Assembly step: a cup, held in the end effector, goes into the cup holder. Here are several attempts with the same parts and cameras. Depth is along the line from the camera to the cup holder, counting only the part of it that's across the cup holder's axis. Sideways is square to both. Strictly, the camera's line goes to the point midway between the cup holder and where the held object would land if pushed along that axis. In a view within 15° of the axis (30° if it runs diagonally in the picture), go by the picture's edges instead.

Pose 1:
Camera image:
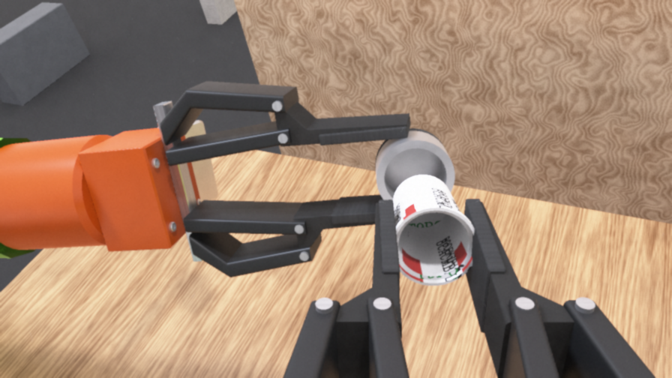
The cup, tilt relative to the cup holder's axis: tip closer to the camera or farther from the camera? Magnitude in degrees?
0 degrees
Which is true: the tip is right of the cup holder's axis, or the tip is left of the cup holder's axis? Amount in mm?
0.0 mm
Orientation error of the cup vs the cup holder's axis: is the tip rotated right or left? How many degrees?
0 degrees
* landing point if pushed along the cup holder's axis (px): (415, 178)
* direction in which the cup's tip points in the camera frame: [0.05, -0.35, 0.94]
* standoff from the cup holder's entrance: 29.7 mm

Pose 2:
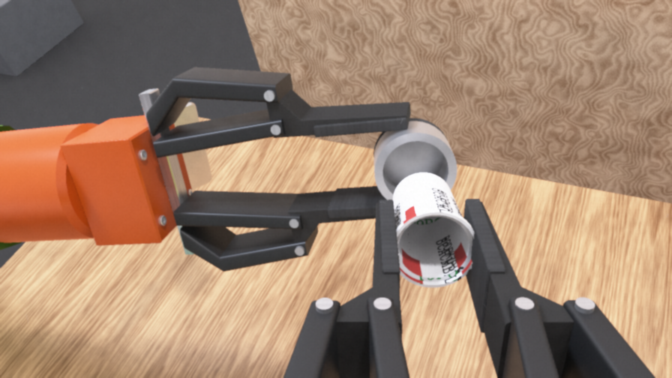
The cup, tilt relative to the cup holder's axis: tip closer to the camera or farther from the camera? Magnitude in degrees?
0 degrees
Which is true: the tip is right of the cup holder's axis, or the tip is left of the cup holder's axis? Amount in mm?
0.0 mm
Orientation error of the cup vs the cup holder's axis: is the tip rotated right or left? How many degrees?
0 degrees
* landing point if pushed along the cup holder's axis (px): (417, 180)
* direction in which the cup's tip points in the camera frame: [0.05, -0.40, 0.92]
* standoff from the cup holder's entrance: 19.4 mm

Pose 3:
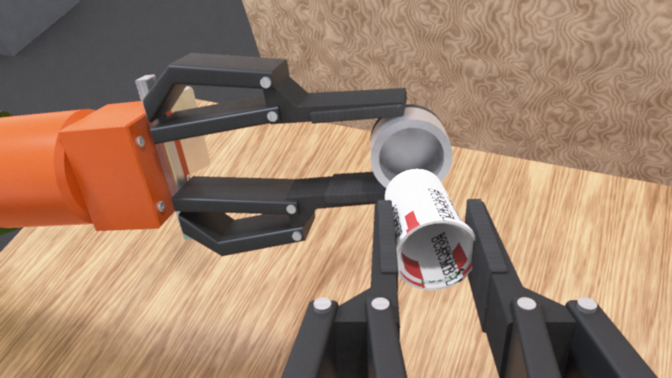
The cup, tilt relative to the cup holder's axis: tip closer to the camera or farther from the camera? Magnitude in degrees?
5 degrees closer
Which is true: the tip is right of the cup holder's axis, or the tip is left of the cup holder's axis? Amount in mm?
1.9 mm left
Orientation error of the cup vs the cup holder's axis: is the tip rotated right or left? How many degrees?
5 degrees left
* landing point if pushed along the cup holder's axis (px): (409, 171)
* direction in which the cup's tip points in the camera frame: [-0.06, -0.49, 0.87]
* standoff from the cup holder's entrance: 23.6 mm

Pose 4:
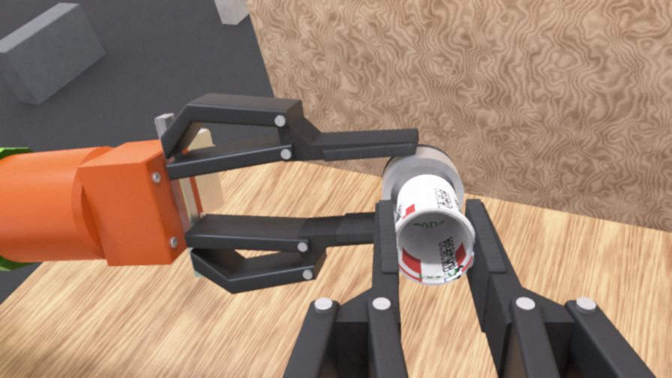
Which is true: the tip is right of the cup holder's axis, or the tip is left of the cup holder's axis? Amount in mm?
1.0 mm right
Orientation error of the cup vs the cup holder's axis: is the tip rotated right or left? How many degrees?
2 degrees right
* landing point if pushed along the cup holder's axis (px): (423, 187)
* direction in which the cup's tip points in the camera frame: [0.10, -0.35, 0.93]
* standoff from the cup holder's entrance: 17.7 mm

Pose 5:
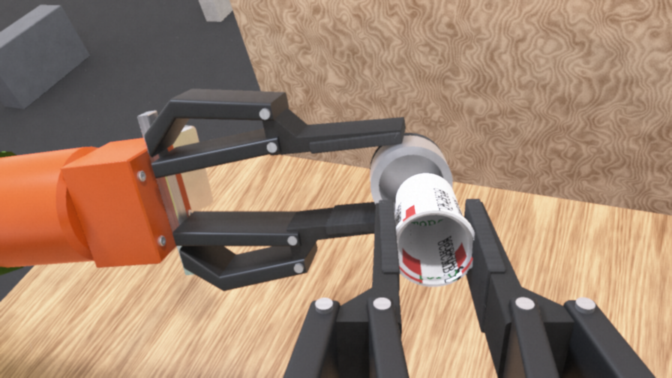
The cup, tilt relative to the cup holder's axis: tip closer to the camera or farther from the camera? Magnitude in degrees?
1 degree closer
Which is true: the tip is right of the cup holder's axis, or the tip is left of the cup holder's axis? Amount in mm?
3.8 mm right
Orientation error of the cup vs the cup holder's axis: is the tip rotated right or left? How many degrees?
2 degrees right
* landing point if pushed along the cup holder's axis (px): (420, 185)
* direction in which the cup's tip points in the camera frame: [0.08, -0.38, 0.92]
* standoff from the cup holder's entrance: 17.9 mm

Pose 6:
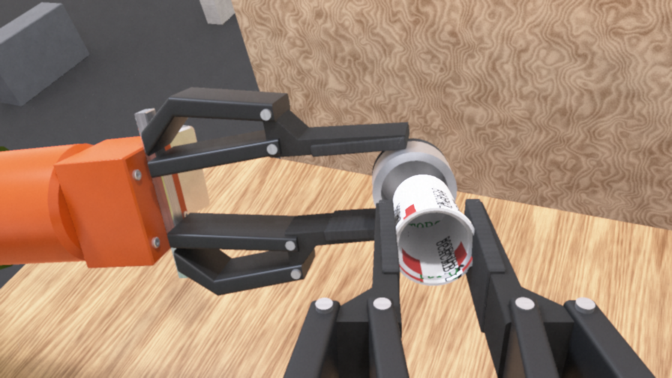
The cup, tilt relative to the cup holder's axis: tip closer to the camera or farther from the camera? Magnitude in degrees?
0 degrees
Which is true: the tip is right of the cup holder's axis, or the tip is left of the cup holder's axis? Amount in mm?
2.0 mm right
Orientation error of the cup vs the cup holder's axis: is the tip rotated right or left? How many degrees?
0 degrees
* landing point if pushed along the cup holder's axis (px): (419, 192)
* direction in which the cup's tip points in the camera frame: [0.05, -0.35, 0.94]
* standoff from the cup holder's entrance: 11.1 mm

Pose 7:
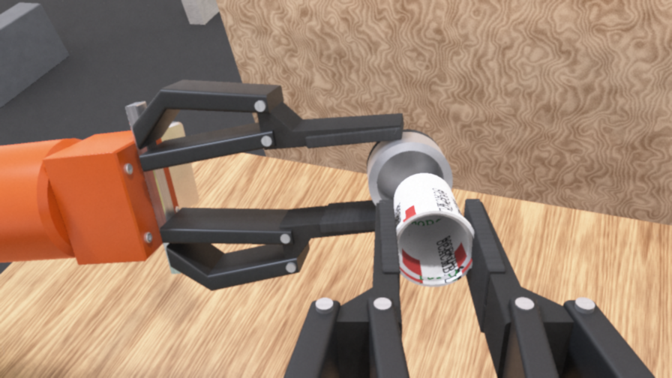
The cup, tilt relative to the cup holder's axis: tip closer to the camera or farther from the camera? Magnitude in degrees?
1 degree closer
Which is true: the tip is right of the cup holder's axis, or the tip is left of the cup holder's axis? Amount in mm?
2.4 mm right
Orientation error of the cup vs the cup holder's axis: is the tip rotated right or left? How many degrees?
3 degrees right
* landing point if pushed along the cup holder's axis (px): (419, 189)
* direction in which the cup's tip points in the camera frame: [0.06, -0.38, 0.92]
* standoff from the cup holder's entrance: 12.4 mm

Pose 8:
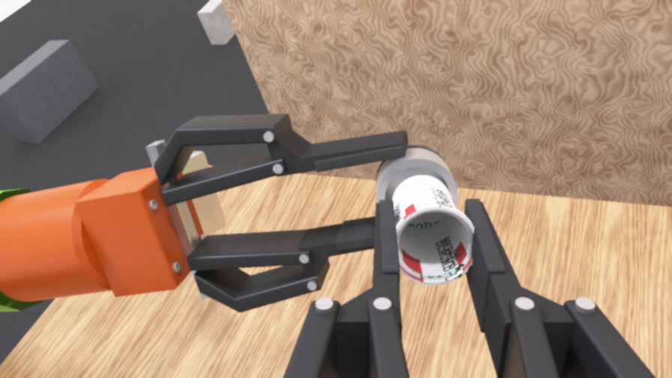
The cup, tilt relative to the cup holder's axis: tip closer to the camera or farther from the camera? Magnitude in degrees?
0 degrees
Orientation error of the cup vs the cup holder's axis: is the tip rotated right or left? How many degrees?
1 degree left
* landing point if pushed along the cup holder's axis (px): (416, 187)
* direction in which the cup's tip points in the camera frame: [0.04, -0.34, 0.94]
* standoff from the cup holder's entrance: 18.7 mm
